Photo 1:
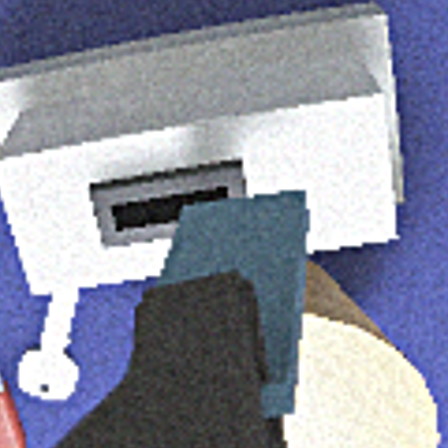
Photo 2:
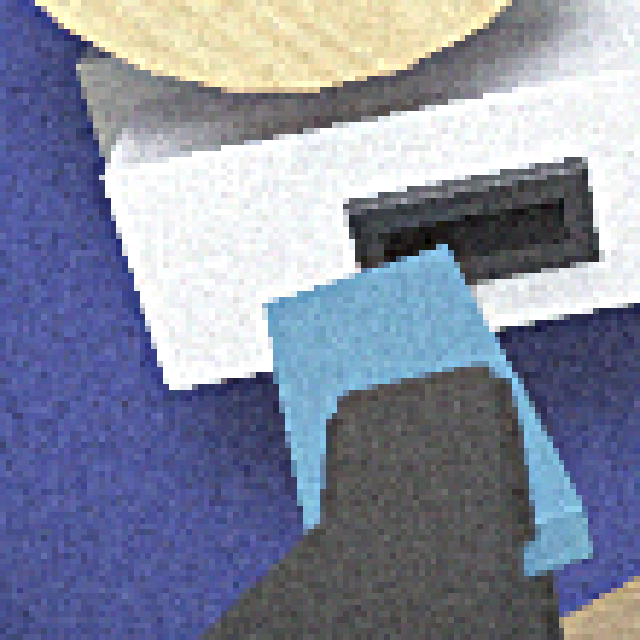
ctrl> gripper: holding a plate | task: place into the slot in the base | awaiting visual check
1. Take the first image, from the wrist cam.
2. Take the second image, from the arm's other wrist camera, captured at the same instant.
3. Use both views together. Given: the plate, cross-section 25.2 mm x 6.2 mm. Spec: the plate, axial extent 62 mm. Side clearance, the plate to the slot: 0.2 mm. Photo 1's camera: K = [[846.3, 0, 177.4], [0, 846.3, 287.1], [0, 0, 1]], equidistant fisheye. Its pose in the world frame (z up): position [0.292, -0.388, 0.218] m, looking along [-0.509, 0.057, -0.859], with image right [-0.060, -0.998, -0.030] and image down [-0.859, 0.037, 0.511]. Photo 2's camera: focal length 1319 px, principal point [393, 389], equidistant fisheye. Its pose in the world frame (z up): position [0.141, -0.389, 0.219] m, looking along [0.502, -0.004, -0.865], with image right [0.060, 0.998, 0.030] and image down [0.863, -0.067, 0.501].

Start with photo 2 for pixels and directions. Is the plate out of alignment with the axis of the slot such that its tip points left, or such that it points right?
left

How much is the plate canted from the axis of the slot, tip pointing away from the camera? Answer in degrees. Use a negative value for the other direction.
+1

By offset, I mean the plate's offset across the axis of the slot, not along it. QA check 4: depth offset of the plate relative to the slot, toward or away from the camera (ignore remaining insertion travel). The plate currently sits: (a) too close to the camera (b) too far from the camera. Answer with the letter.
b

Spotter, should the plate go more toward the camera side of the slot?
Yes

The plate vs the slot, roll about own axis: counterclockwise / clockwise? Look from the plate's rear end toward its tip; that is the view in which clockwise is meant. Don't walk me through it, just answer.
counterclockwise

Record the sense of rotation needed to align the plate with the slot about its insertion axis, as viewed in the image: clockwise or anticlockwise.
clockwise
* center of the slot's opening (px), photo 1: [170, 209]
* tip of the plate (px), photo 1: [246, 209]
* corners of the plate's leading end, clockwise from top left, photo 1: [183, 205], [304, 186], [310, 214], [191, 231]
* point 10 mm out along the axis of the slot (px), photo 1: [168, 229]
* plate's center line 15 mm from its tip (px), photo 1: [239, 245]
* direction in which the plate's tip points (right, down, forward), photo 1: [0.16, -0.53, 0.83]
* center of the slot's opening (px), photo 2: [475, 236]
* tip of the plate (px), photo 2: [360, 293]
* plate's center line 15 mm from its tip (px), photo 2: [378, 343]
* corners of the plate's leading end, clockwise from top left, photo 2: [262, 302], [446, 245], [456, 285], [276, 341]
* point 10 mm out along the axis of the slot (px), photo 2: [482, 267]
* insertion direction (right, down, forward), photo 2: [-0.03, -0.50, 0.87]
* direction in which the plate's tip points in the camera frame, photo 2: [-0.16, -0.47, 0.87]
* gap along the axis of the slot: 9 mm
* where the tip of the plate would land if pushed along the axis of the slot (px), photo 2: [360, 266]
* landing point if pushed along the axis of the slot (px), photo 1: [245, 192]
